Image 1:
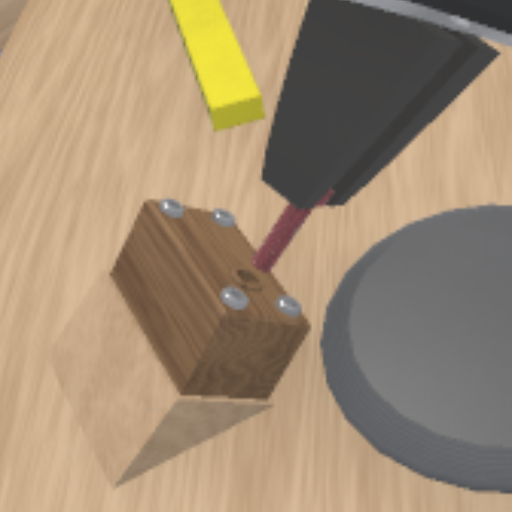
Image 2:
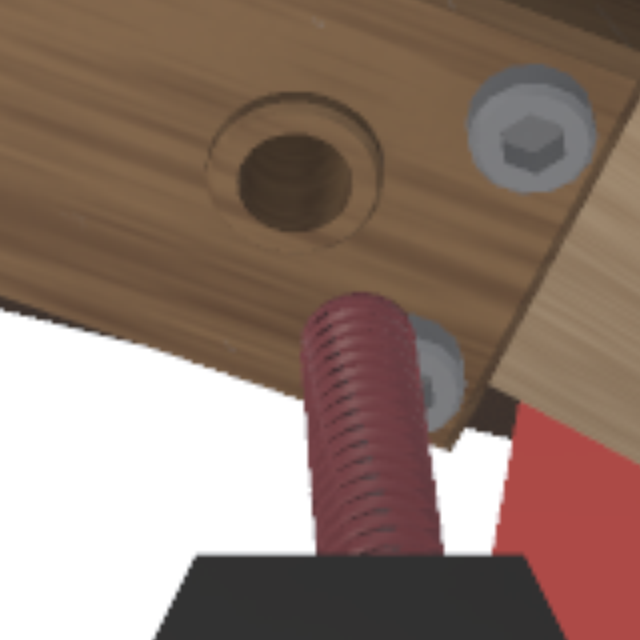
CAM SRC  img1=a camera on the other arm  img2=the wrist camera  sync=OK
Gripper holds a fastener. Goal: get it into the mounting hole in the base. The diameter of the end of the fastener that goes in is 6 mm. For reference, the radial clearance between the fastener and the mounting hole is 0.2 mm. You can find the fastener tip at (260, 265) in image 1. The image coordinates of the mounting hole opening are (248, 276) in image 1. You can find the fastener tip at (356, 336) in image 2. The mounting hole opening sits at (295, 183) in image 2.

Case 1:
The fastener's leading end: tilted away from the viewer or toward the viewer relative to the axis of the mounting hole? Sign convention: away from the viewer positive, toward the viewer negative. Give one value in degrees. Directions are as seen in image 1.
+2.7
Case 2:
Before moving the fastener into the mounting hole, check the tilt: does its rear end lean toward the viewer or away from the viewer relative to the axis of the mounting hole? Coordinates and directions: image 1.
Toward
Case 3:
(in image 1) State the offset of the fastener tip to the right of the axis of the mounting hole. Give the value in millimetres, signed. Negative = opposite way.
+1
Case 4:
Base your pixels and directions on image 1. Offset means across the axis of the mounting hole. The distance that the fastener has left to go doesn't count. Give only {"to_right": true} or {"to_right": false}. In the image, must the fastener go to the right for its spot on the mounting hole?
{"to_right": false}
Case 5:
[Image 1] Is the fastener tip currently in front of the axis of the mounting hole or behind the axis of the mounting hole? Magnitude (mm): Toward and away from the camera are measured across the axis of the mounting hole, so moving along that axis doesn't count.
In front, 5 mm
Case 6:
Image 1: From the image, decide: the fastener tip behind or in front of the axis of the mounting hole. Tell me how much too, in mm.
In front, 5 mm
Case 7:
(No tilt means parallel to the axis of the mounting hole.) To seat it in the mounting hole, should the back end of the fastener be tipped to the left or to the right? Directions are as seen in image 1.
left
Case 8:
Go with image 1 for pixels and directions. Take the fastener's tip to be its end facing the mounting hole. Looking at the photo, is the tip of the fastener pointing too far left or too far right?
It's pointing too far left.
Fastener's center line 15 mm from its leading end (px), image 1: (292, 219)
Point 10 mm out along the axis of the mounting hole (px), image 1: (265, 245)
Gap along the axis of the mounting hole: 7 mm
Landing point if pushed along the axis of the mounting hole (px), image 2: (357, 244)
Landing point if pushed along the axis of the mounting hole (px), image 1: (248, 286)
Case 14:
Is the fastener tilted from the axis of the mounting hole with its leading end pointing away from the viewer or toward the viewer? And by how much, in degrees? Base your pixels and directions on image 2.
Toward, 0.6 degrees
